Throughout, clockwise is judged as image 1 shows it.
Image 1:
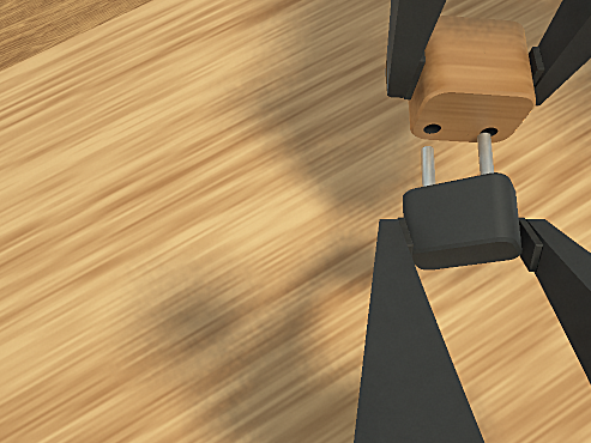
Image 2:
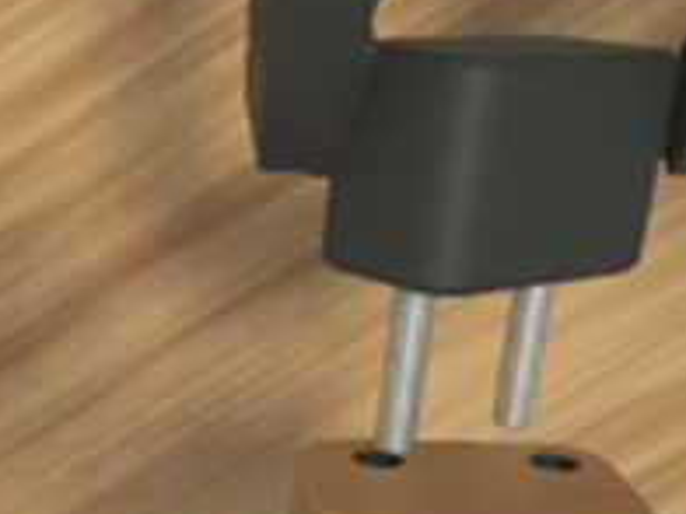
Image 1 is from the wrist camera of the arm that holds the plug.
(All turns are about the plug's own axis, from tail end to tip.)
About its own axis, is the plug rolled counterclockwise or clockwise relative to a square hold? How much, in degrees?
29 degrees counterclockwise
